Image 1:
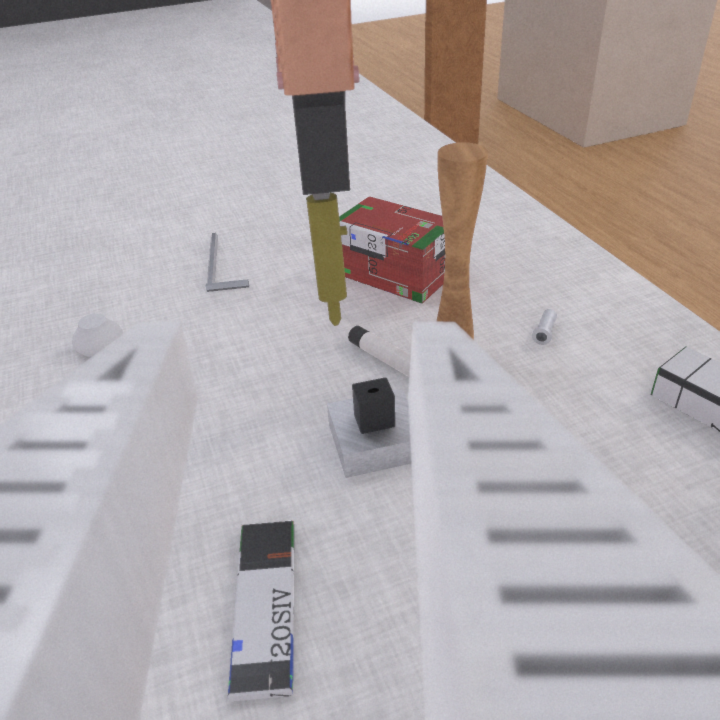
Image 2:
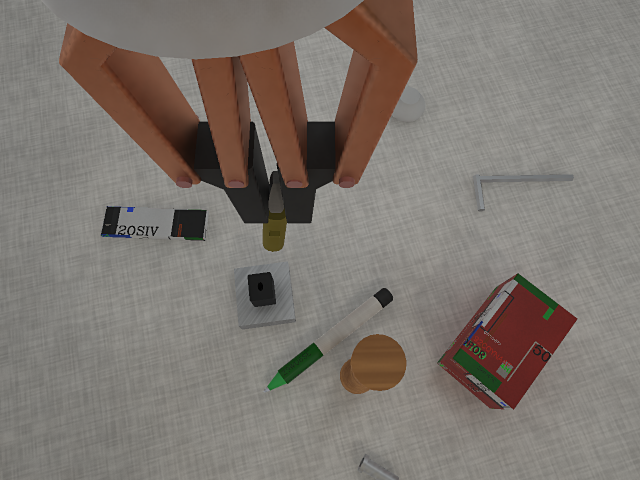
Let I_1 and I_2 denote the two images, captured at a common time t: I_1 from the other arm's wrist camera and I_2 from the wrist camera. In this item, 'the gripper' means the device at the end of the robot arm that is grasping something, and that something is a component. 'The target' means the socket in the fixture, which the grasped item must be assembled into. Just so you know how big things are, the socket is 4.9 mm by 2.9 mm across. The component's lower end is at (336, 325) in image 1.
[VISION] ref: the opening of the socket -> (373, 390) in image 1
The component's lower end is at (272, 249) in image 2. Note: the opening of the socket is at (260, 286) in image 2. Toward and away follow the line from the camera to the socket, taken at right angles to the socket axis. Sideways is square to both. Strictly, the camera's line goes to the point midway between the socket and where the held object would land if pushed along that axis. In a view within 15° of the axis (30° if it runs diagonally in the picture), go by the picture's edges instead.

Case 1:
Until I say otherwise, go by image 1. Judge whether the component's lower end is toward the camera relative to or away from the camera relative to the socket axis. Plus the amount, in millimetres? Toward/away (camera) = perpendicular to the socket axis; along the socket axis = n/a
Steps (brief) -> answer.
Image 1: tip at (336, 325), socket at (373, 390)
Image 2: tip at (272, 249), socket at (260, 286)
Let g be the gap along the axis, d the offset away from image 1's camera, and s the offset to the right in image 1
s ≈ -12.8 mm
In image 1 it looks 25.7 mm out along the axis: 0.75 g + 0.66 d + 0.02 s = 25.7
In image 2 it looks 13.8 mm across the axis (right is positive): 0.84 d - 0.54 s = 13.8
Solving: g = 27.4 mm, d = 8.2 mm
Final answer: away, 8.2 mm
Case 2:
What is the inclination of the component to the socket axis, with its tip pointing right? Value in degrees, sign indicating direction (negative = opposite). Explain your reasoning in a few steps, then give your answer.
Tip at (336, 325)
50 mm back along its center line: (321, 199)
If it were straight, that would be at (325, 205)
The difference has a component of 4.1 px left
At about 2.92 px/mm, that's 4.1 / 2.92 = 1.4 mm
Its rear end leans asin(1.4 / 50) = 2° that way, so its tip points right
Final answer: +2
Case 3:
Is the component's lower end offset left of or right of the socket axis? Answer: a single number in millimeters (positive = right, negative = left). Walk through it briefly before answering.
Tip at (336, 325), socket at (373, 390)
Gap along the axis ≈ 27.4 mm
Pushed straight in, it lands at (340, 379)
Its miss has a component of 31.7 px left
Scale that way ≈ 2.47 px/mm
Offset = 31.7 / 2.47 = 12.8 mm
Final answer: -12.8
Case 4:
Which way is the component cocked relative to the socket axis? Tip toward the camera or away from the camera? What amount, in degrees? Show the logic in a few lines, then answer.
Tip at (336, 325)
50 mm back along its center line: (321, 199)
If it were straight, that would be at (325, 205)
The difference has a component of 7.6 px away from the camera
At about 1.3 px/mm, that's 7.6 / 1.3 = 5.8 mm
Its rear end leans asin(5.8 / 50) = 7° that way, so its tip points toward the camera
Final answer: toward, 7°
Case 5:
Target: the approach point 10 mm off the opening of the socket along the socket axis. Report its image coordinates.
(372, 371)
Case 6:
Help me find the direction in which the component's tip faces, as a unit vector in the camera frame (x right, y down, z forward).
[0.08, 0.85, 0.53]
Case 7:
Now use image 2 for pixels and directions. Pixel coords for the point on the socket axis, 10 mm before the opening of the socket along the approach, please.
(258, 282)
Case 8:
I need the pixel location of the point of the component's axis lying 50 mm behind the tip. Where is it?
(275, 207)
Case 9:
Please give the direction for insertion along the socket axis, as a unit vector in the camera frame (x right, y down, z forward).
[0.00, 0.33, 0.95]
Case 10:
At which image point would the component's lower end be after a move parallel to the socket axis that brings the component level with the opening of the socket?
(277, 264)
